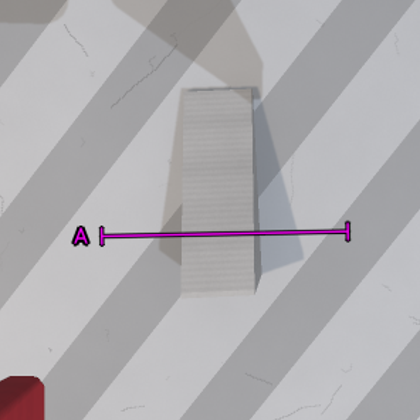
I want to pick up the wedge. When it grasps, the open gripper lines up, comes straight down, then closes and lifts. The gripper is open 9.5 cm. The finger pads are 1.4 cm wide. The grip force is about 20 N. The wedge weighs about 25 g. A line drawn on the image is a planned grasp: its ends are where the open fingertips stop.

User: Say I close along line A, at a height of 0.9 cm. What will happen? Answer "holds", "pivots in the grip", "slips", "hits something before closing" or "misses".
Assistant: holds
